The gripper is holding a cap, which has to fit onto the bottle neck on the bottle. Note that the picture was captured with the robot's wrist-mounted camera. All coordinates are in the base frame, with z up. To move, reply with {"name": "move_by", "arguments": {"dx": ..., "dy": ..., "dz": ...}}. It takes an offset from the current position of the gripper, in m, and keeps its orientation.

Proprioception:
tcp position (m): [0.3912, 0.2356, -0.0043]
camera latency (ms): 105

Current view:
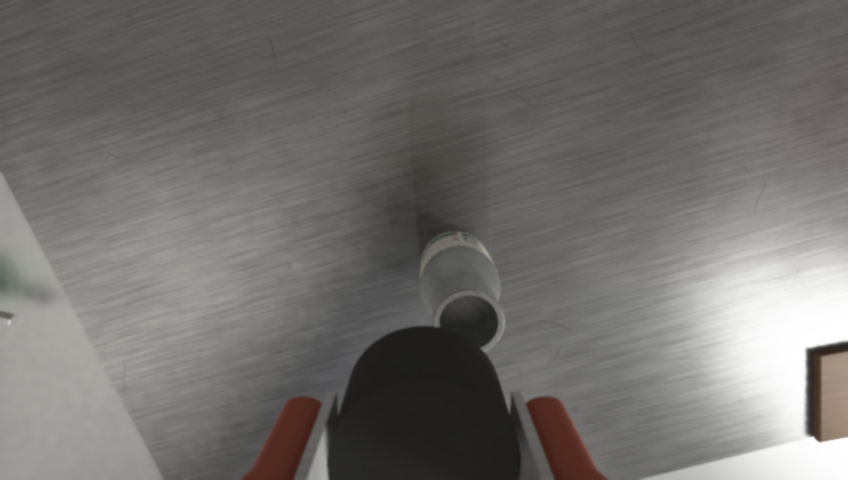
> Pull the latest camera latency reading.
105 ms
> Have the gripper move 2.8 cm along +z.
{"name": "move_by", "arguments": {"dx": 0.0000, "dy": 0.0000, "dz": 0.0280}}
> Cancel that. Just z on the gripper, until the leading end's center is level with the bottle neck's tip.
{"name": "move_by", "arguments": {"dx": 0.0000, "dy": 0.0000, "dz": -0.0636}}
